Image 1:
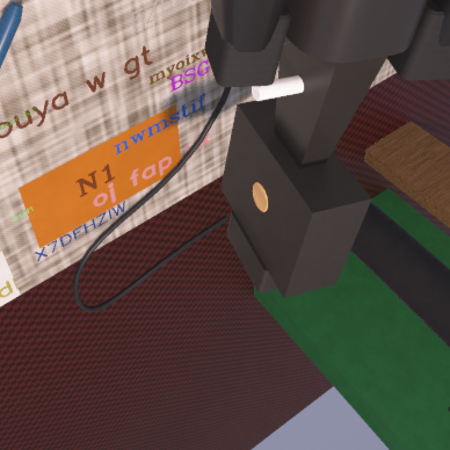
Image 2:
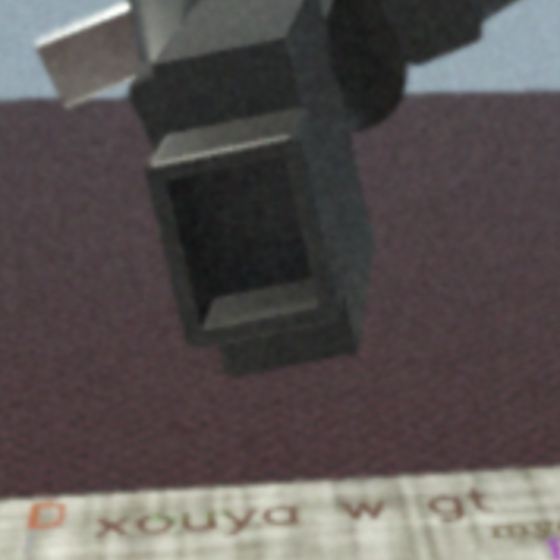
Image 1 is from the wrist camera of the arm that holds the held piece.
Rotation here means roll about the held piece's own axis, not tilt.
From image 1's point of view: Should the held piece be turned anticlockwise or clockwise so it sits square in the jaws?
Clockwise
